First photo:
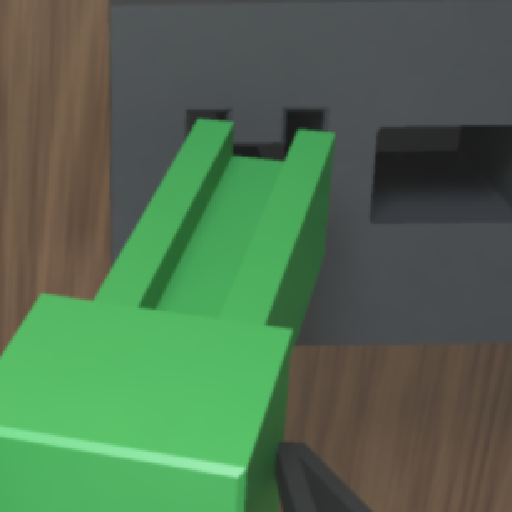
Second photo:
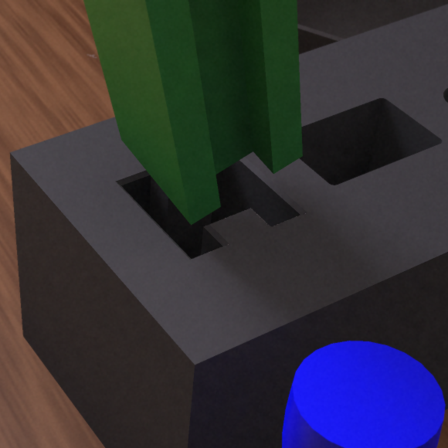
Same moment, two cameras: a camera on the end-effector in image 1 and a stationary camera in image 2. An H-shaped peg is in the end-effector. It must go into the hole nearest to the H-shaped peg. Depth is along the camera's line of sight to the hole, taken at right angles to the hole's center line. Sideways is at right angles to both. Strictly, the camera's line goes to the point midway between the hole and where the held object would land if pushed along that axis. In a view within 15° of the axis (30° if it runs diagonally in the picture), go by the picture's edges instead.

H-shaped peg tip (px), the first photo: (262, 188)
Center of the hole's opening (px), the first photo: (254, 178)
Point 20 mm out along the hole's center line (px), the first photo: (264, 206)
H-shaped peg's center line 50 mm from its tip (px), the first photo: (210, 305)
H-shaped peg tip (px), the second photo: (209, 147)
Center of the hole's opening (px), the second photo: (209, 196)
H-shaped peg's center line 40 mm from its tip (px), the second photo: (190, 23)
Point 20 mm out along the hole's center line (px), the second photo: (215, 125)
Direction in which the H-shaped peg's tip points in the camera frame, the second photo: [0.19, 0.48, 0.86]
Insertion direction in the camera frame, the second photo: [0.00, 0.72, 0.69]
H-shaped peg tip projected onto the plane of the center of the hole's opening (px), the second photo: (206, 192)
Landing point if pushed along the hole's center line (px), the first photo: (255, 170)
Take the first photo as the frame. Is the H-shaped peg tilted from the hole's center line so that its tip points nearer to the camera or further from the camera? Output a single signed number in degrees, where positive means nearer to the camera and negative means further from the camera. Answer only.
2
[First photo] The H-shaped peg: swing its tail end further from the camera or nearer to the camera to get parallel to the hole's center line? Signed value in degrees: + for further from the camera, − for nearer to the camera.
-2
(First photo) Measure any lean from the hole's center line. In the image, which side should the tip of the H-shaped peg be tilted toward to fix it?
Left
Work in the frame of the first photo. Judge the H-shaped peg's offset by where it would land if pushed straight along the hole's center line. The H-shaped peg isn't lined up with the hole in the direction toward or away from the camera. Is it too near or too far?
Too near
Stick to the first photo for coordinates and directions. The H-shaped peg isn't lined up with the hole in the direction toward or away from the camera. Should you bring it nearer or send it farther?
Farther
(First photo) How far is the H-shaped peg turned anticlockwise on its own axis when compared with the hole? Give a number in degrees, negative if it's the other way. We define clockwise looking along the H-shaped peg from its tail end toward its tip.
-1
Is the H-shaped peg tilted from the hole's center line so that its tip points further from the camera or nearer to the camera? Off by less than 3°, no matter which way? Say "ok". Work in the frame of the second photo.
Further
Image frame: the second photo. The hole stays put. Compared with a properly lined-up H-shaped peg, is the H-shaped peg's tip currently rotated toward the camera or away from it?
The tip is rotated 18° away from the camera.
